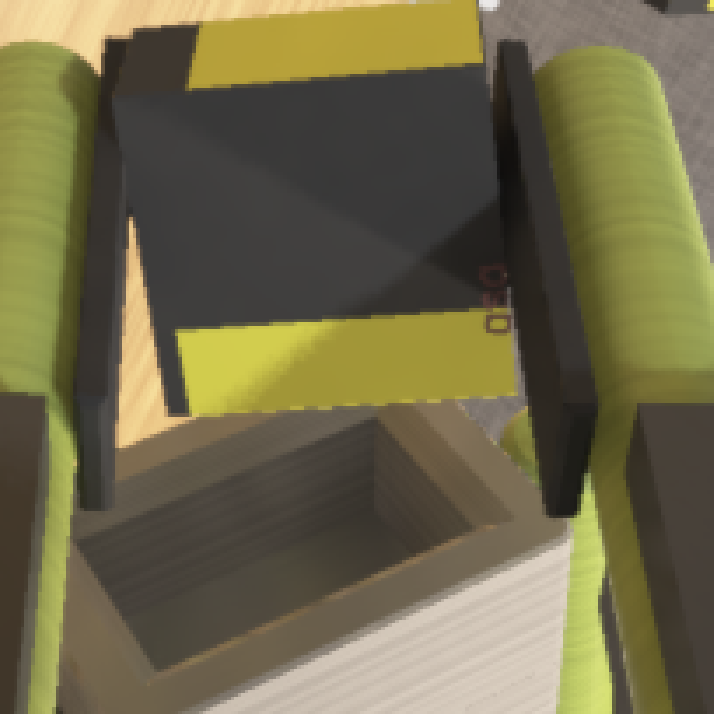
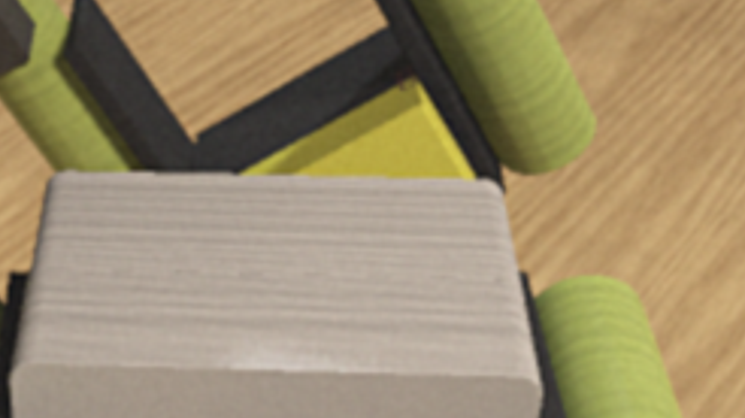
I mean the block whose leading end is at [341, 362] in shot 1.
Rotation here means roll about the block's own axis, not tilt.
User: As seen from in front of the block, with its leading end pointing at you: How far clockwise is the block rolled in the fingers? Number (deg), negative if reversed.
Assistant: -4
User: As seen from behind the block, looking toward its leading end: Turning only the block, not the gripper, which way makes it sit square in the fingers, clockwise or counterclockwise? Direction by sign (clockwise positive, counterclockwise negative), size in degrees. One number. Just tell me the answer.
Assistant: -4
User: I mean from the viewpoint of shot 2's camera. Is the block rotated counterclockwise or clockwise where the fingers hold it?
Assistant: Counterclockwise
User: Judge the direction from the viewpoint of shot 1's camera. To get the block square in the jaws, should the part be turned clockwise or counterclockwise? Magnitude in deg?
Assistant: Counterclockwise, 4°
